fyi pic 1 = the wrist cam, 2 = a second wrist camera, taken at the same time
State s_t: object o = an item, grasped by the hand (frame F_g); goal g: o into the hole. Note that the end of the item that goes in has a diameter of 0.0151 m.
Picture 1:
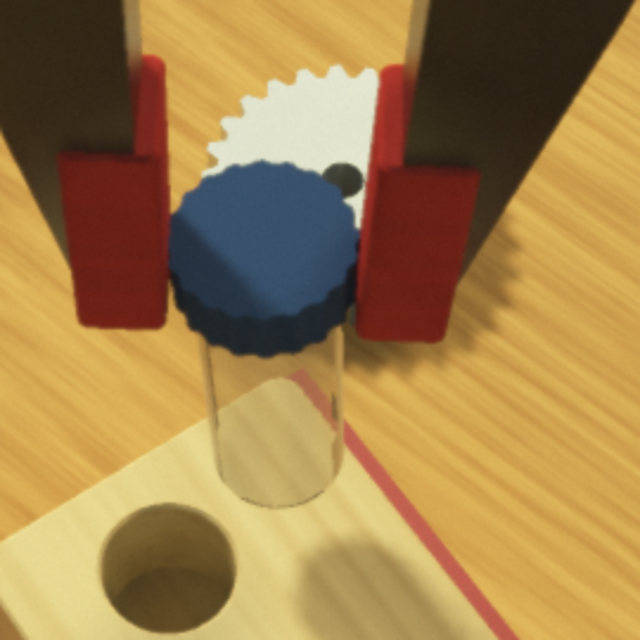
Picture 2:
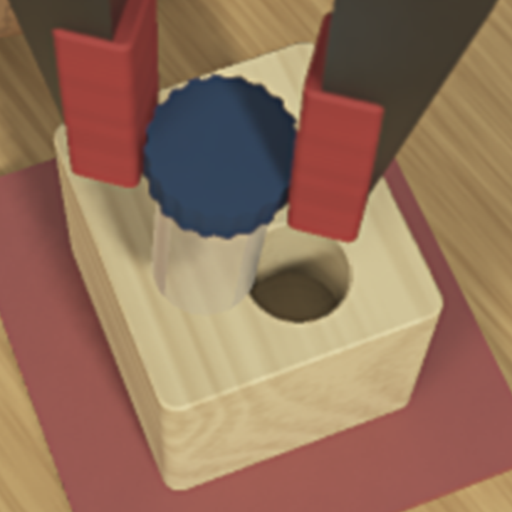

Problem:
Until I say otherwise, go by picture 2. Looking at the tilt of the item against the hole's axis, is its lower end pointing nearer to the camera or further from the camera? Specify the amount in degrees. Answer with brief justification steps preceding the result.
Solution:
If it were straight, the item would be seen about 24° from end-on
It's seen about 20° from end-on
Its top leans 24 - 20 = 4° nearer to the camera, so its lower end points further from the camera
Final answer: Further, 4°
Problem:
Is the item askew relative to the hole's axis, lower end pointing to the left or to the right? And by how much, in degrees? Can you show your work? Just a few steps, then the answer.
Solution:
Lower end at (203, 267)
30 mm back along its center line: (216, 187)
If it were straight, that would be at (204, 172)
The difference has a component of 13.6 px to the right
At about 7.88 px/mm, that's 13.6 / 7.88 = 1.7 mm
Its top leans asin(1.7 / 30) = 3° that way, so its lower end points to the left
Final answer: Left, 3°
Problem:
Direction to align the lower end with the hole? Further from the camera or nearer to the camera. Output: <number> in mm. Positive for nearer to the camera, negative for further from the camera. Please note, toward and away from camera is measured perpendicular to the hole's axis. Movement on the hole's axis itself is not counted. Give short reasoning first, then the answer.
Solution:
Picture 2: lower end at (203, 267), hole at (297, 271)
Picture 1: lower end at (278, 454), hole at (168, 568)
Let g be the gap along the axis, d the offset away from picture 2's camera, and s the offset to the right in picture 2
s ≈ -13.9 mm
In picture 2 it looks -1.3 mm out along the axis: 0.41 g + 0.91 d + 0.06 s = -1.3
In picture 1 it looks 12.4 mm out along the axis: 0.38 g - 0.92 d - 0.08 s = 12.4
Solving: g = 13.6 mm, d = -6.6 mm
Final answer: -6.6
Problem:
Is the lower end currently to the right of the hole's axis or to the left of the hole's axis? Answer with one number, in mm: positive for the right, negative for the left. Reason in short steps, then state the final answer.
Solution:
Lower end at (203, 267), hole at (297, 271)
Gap along the axis ≈ 13.8 mm
Pushed straight in, it lands at (203, 304)
Its miss has a component of 91.5 px to the left
Scale that way ≈ 6.59 px/mm
Offset = 91.5 / 6.59 = 13.9 mm
Final answer: -13.9
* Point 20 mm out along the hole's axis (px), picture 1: (165, 498)
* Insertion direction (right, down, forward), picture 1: [0.01, 0.46, 0.89]
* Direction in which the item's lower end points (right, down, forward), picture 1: [0.08, 0.51, 0.86]
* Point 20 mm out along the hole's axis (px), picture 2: (305, 214)
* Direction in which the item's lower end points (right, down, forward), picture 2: [-0.03, 0.34, 0.94]
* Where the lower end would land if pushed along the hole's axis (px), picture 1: (275, 503)
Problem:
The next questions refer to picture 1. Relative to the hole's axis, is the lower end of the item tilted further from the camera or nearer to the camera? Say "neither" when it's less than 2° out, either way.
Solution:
Nearer
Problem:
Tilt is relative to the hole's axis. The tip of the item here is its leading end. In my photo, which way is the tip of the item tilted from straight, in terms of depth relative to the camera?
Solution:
Toward the camera
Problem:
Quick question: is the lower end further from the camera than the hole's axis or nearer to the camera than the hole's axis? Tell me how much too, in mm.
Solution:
Further, 8.6 mm
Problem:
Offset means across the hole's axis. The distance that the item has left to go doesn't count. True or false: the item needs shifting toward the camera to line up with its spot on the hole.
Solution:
True
